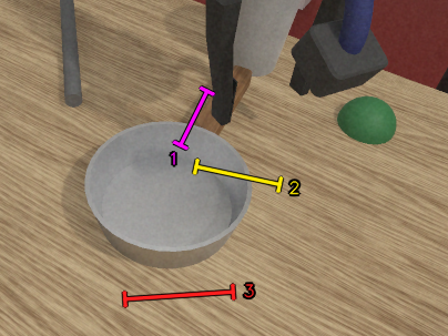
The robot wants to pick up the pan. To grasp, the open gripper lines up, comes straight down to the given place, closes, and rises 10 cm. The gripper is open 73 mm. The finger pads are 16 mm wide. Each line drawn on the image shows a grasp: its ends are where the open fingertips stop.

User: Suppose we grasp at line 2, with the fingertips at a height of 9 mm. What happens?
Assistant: It swings in the fingers, since they grip too far from its center of mass.
